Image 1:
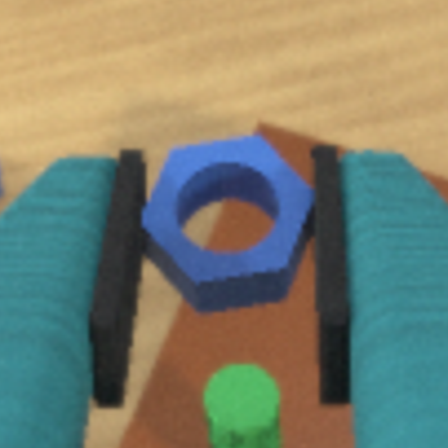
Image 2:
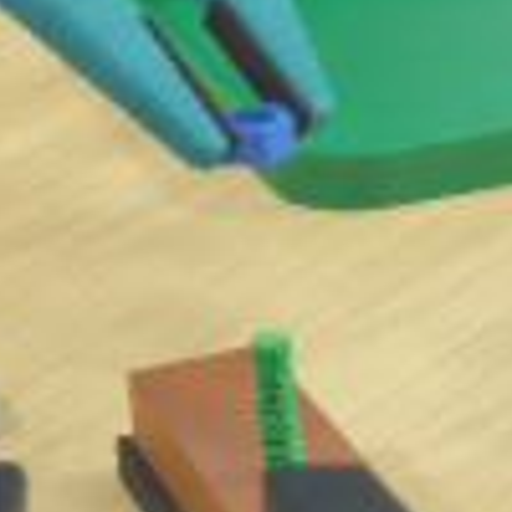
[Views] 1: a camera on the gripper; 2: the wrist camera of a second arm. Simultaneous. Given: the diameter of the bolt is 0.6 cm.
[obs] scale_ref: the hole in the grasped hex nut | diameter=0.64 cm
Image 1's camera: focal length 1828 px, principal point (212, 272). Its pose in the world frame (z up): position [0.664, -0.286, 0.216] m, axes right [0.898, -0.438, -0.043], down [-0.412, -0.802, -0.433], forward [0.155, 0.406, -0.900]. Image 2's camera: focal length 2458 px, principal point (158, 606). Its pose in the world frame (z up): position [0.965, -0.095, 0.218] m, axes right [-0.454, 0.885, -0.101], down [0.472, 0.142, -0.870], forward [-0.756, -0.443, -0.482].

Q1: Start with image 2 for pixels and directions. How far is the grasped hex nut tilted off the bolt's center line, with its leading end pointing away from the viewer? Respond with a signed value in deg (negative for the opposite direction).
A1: 0
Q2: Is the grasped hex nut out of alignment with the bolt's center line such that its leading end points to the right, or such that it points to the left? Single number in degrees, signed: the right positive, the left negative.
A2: 0
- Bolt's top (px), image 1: (241, 397)
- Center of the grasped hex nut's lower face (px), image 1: (230, 243)
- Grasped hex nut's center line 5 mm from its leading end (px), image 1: (227, 207)
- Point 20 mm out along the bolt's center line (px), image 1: (233, 288)
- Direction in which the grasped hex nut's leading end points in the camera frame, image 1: [0.04, 0.43, 0.90]
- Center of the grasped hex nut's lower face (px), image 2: (255, 155)
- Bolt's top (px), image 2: (270, 337)
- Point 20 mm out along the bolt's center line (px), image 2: (258, 199)
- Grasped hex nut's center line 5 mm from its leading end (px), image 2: (252, 118)
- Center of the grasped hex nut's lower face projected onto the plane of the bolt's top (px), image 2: (271, 337)
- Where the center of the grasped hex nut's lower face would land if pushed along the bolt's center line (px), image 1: (241, 394)
